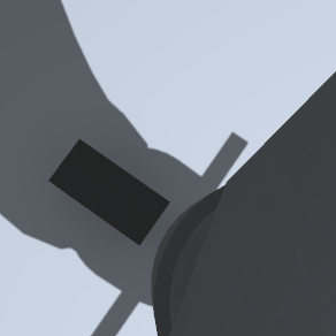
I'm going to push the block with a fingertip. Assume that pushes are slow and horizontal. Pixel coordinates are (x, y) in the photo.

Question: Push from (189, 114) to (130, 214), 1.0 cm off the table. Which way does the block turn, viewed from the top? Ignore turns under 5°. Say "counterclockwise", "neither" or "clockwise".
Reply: clockwise
